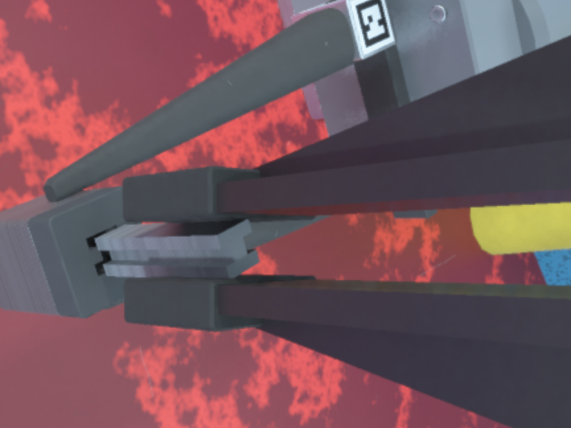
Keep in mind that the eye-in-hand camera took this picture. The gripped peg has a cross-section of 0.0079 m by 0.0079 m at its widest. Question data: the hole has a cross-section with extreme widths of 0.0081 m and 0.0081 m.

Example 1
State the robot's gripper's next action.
It's lined up and straight, so slide it straight in.
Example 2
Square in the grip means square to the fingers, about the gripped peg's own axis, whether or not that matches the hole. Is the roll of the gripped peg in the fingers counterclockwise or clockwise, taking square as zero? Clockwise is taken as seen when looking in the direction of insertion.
Counterclockwise
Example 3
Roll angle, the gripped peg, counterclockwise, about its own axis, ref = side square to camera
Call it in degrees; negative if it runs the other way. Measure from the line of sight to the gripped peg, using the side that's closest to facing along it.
21
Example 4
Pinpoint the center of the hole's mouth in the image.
(107, 250)
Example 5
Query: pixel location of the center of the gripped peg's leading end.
(115, 250)
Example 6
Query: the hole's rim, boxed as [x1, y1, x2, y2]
[86, 226, 127, 274]
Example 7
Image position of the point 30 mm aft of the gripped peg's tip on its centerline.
(221, 249)
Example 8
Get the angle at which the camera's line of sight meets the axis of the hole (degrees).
36°
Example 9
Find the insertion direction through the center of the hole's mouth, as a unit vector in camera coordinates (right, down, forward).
[-0.67, 0.00, 0.74]
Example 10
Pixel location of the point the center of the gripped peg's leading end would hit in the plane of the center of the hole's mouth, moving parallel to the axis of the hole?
(107, 250)
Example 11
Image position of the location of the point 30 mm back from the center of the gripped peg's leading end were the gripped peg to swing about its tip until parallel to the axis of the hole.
(221, 248)
